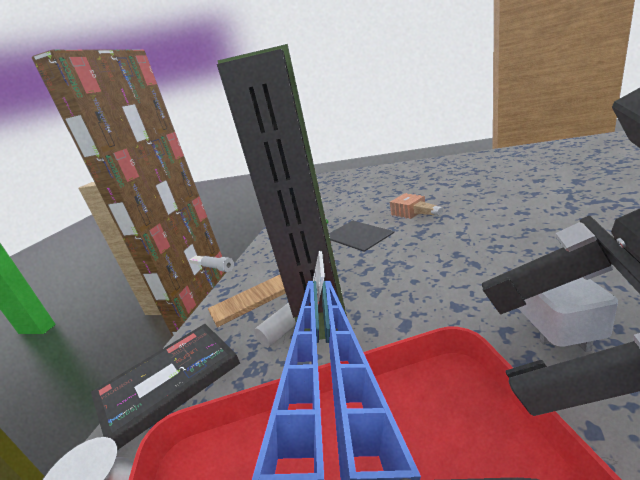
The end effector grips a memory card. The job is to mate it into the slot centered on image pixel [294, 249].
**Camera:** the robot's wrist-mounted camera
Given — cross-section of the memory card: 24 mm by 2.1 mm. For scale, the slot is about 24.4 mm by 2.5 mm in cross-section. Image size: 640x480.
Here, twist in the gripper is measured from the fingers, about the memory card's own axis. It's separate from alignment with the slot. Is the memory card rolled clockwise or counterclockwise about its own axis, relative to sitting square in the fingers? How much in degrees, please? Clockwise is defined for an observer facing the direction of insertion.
clockwise, 9°
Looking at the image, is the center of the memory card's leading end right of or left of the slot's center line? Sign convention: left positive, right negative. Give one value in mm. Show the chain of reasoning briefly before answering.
Leading end at [317, 266], slot at [294, 249]
Gap along the axis ≈ 1.0 mm
Pushed straight in, it lands at [317, 266]
Its miss has a component of 22.6 px right
Scale that way ≈ 1.5 px/mm
Offset = 22.6 / 1.5 = 15.1 mm
Answer: -15.1
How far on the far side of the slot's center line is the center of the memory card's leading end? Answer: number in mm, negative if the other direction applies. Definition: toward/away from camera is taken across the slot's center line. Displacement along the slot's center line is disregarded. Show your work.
Leading end at [317, 266], slot at [294, 249]
Gap along the axis ≈ 1.0 mm
Pushed straight in, it lands at [317, 266]
Its miss has a component of 16.0 px farther from the camera
Scale that way ≈ 1.32 px/mm
Offset = 16.0 / 1.32 = 12.1 mm
Answer: 12.1
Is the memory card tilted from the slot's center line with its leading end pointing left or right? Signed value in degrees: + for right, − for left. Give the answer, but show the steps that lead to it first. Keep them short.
Leading end at [317, 266]
30 mm back along its center line: [318, 291]
If it were straight, that would be at [318, 292]
The difference has a component of 0.8 px right
At about 1.68 px/mm, that's 0.8 / 1.68 = 0.5 mm
Its tail end leans asin(0.5 / 30) = 1° that way, so its leading end points left
Answer: -1
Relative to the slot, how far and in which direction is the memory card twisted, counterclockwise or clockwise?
It's twisted 22° clockwise.
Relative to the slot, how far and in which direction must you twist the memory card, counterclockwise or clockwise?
Twist it 22° counterclockwise.
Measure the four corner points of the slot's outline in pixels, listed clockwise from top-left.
[288, 233], [292, 232], [300, 265], [297, 265]
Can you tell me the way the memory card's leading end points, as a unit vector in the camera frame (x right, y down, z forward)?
[-0.04, -0.42, 0.91]
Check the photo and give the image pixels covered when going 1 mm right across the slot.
1.5
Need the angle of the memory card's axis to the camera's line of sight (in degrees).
30°
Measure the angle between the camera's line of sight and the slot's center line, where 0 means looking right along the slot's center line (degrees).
27°
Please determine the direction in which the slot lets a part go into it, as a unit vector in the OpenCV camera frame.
[-0.03, -0.43, 0.90]
